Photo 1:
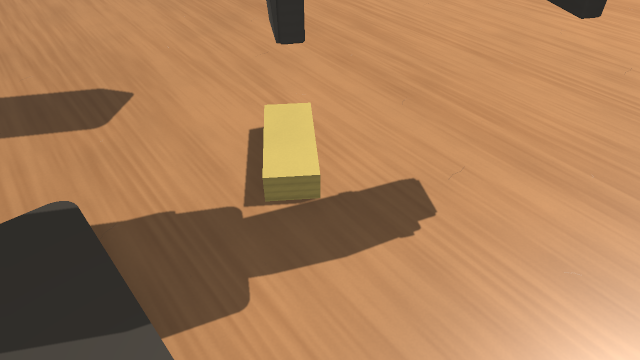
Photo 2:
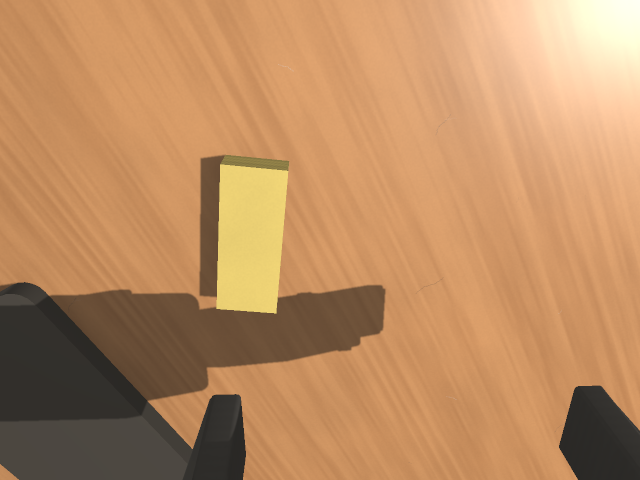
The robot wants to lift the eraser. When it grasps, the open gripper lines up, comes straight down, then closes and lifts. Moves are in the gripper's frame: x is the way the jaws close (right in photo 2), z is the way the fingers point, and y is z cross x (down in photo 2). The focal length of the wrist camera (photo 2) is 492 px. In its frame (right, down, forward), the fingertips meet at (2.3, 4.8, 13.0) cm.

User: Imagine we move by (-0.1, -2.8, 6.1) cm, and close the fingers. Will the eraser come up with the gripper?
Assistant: No

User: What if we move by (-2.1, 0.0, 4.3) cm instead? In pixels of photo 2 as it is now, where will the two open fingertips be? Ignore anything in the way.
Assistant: (196, 331) and (446, 326)

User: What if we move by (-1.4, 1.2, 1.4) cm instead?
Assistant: (205, 422) and (489, 415)

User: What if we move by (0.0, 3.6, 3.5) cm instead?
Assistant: (262, 427) and (498, 421)

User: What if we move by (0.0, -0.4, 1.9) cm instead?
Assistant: (250, 367) and (537, 361)
